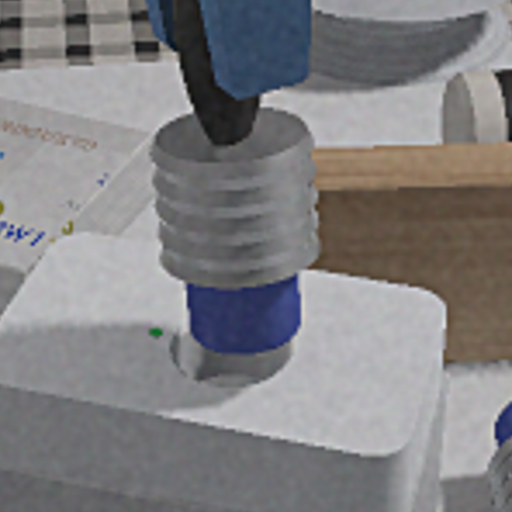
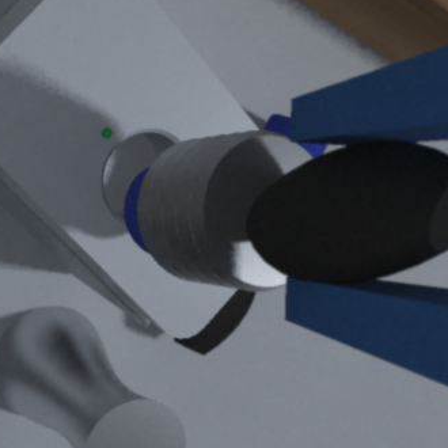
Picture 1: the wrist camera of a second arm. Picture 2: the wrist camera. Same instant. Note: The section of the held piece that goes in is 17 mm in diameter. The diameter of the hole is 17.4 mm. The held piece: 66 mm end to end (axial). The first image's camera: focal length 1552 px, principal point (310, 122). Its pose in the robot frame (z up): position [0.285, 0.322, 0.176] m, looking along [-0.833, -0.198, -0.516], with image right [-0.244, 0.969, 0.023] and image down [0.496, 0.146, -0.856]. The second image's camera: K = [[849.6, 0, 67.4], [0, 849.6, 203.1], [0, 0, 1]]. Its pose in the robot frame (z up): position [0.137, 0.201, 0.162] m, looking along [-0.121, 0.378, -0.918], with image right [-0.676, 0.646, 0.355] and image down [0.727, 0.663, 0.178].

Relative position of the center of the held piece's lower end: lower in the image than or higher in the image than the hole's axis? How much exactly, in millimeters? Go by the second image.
lower, 4.3 mm
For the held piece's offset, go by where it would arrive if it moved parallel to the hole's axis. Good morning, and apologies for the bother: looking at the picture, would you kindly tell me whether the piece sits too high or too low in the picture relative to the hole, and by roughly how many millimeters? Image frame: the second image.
Too low, by 4.3 mm
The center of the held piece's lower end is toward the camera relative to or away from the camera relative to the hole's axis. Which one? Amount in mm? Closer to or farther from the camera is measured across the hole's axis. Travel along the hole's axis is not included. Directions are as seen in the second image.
away, 1.6 mm
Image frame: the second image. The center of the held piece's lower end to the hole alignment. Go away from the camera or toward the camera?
toward
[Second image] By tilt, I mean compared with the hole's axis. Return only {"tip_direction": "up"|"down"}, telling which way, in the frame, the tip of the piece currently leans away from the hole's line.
{"tip_direction": "down"}
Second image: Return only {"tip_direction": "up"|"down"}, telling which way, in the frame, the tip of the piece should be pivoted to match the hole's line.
{"tip_direction": "up"}
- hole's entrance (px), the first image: (231, 347)
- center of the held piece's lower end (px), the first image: (246, 328)
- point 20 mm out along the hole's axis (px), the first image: (231, 241)
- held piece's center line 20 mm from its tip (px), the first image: (236, 207)
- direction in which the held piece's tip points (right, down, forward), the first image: [0.05, 0.93, 0.37]
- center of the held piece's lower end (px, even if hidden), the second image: (164, 210)
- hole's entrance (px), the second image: (148, 179)
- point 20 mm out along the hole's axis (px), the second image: (202, 197)
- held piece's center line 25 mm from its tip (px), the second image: (243, 210)
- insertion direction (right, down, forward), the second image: [-0.36, -0.18, 0.92]
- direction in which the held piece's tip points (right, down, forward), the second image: [-0.37, 0.00, 0.93]
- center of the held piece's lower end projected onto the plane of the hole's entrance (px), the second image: (147, 203)
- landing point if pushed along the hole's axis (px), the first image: (245, 363)
